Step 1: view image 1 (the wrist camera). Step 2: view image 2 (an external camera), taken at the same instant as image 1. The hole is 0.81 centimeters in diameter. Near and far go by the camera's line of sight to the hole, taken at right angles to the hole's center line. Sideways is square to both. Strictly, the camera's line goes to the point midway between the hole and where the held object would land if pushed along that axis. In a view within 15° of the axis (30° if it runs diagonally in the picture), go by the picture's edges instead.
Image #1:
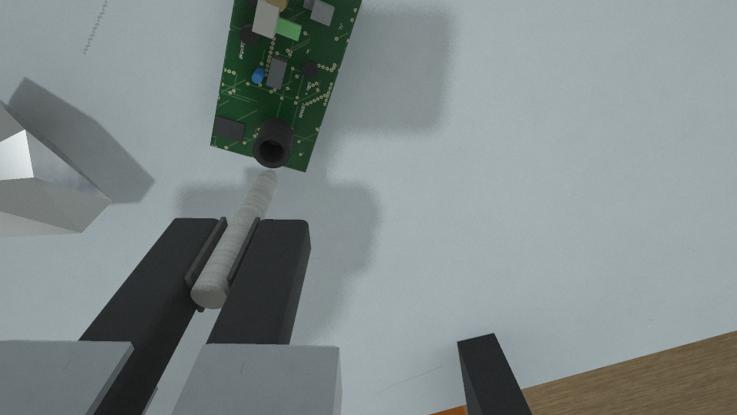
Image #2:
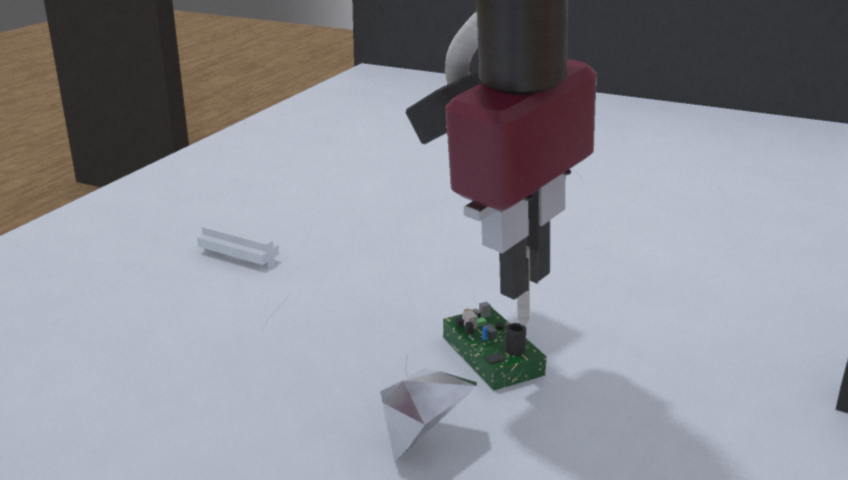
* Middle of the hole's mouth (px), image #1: x=271, y=152
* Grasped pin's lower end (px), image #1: x=270, y=175
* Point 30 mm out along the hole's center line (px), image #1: x=257, y=202
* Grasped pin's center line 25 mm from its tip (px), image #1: x=247, y=221
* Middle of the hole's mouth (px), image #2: x=516, y=327
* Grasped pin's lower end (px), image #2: x=523, y=323
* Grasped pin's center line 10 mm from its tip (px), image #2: x=523, y=309
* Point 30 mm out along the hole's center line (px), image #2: x=519, y=282
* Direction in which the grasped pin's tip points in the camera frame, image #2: [0.07, 0.85, 0.52]
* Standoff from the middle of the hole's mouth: 5.4 mm
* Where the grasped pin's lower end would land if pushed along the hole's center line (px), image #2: x=523, y=331
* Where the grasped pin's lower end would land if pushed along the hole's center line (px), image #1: x=272, y=167
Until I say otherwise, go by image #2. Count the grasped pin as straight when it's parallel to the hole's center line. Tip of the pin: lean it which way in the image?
Left
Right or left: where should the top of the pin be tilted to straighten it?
right
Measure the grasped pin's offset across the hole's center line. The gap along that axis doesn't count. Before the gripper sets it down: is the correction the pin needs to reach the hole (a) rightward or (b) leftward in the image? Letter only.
b
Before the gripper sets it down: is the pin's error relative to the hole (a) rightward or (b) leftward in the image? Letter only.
a
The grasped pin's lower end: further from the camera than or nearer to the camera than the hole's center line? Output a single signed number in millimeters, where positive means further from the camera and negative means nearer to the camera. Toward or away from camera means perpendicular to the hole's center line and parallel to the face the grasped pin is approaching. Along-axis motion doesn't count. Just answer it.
-3.5
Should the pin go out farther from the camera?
Yes
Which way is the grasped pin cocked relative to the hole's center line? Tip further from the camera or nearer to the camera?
Further
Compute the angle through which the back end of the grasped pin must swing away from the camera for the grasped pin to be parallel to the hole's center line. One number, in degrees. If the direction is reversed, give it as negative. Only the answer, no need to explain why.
6
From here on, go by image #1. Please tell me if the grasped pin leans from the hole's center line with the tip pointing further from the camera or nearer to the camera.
Nearer
